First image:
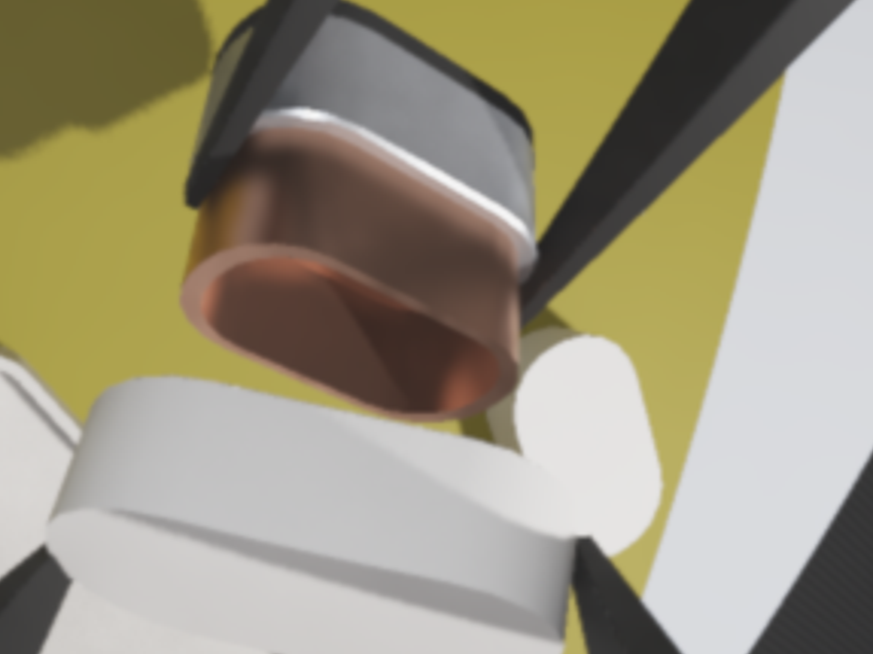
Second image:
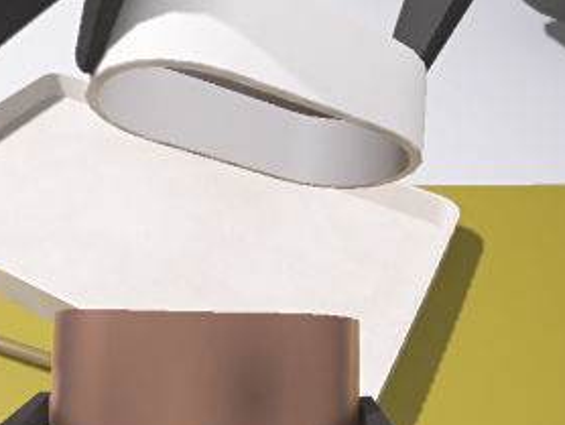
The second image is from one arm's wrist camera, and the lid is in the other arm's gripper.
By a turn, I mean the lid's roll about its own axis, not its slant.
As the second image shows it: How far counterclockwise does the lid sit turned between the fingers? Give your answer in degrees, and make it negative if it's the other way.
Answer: 9

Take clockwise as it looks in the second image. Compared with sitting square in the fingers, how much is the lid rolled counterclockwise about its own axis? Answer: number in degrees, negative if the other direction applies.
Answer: 9

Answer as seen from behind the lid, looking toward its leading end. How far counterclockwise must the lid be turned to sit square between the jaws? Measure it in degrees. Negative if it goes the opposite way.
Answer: 9

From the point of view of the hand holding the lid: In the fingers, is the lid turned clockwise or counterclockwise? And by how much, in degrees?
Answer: 9° clockwise
